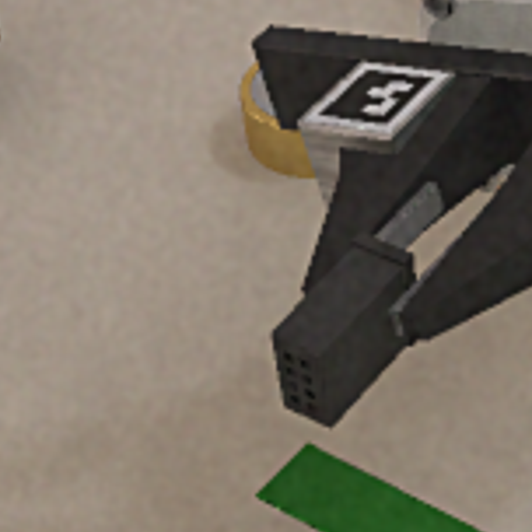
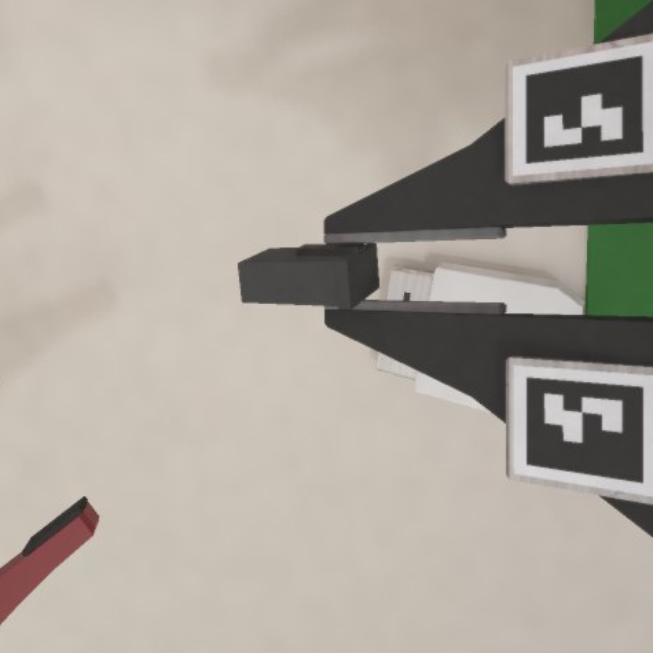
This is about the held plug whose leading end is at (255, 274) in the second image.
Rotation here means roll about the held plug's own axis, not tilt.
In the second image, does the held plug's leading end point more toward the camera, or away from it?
Away
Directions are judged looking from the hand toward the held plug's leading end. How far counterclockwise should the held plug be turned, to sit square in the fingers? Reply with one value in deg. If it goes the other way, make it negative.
-13
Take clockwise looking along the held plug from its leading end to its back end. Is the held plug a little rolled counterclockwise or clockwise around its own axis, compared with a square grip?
Clockwise
